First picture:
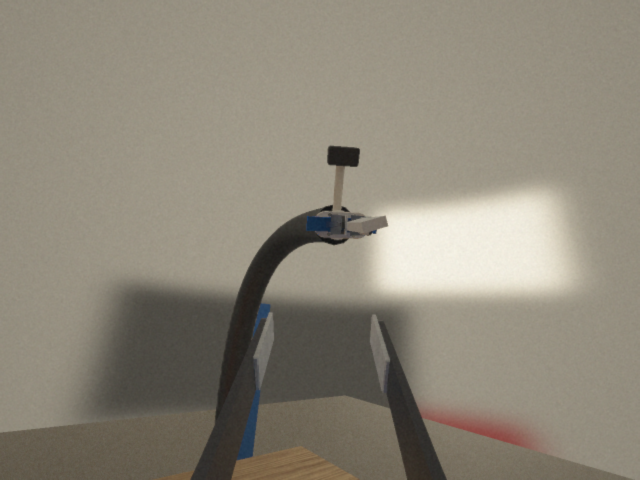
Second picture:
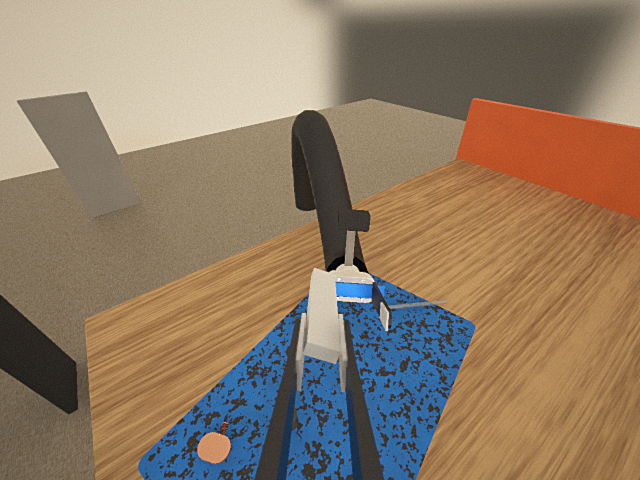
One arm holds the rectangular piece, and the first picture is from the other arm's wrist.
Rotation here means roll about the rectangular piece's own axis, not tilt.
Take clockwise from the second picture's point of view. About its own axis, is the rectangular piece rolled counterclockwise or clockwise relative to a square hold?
clockwise

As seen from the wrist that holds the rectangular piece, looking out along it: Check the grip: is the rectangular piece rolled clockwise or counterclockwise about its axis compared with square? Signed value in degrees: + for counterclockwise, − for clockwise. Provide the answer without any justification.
-18

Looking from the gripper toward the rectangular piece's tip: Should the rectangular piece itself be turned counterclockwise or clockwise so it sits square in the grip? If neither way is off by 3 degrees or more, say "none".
counterclockwise

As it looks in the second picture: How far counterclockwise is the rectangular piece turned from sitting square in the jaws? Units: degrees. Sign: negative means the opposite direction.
-18
